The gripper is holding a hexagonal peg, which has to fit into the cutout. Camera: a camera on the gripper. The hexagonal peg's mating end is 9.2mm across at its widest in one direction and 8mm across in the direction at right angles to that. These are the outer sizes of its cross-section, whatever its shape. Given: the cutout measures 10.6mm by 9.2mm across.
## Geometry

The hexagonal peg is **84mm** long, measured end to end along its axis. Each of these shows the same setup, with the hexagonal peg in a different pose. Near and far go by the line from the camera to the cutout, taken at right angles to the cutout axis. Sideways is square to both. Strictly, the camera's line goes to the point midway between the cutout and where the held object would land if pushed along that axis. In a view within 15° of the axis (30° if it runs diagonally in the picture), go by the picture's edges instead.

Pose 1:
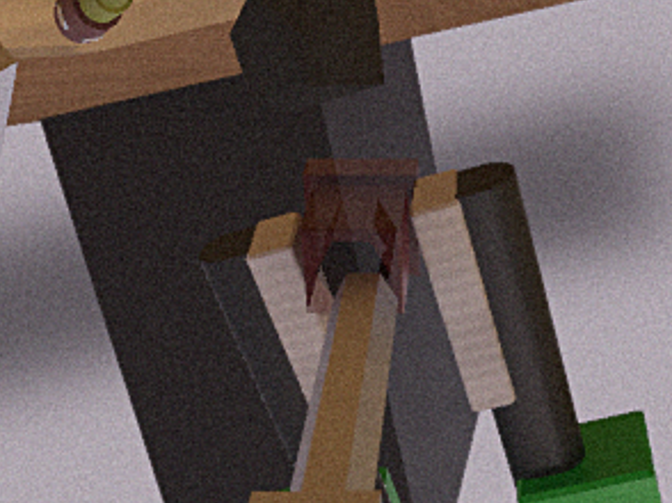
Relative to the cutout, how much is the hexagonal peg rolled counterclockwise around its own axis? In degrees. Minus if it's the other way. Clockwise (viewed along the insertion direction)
1
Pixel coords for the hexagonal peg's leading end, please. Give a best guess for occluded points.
(365, 299)
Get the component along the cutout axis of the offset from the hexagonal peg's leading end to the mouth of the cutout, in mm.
2.3

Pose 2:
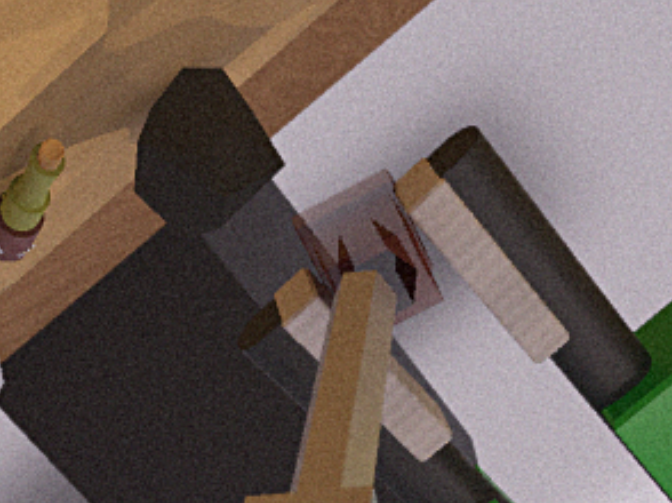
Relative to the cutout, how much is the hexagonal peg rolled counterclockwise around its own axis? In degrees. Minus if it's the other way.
-17
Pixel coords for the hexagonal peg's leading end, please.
(365, 297)
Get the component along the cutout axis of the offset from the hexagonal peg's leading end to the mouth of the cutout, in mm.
5.9

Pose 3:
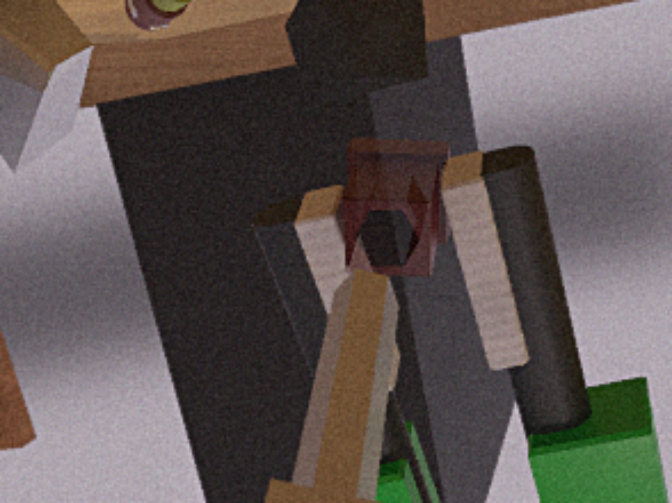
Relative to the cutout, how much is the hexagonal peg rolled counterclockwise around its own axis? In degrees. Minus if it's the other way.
-13
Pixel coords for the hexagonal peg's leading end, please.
(367, 297)
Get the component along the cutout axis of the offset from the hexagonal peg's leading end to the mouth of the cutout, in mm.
27.9

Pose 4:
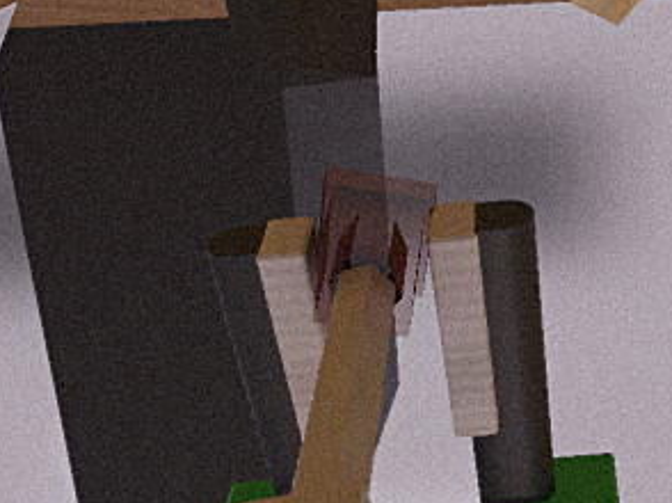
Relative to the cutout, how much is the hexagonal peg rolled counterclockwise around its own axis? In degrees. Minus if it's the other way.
22
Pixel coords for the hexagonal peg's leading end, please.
(364, 292)
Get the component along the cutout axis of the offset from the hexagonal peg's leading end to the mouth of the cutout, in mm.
1.7

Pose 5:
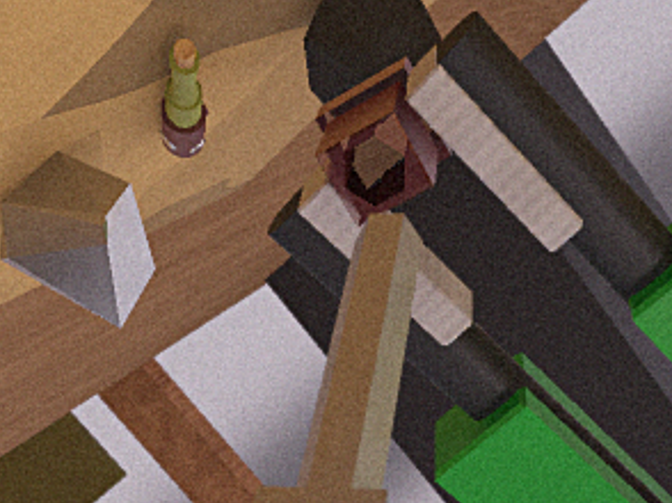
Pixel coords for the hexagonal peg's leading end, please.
(389, 239)
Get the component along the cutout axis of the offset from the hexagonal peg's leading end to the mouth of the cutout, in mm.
27.6
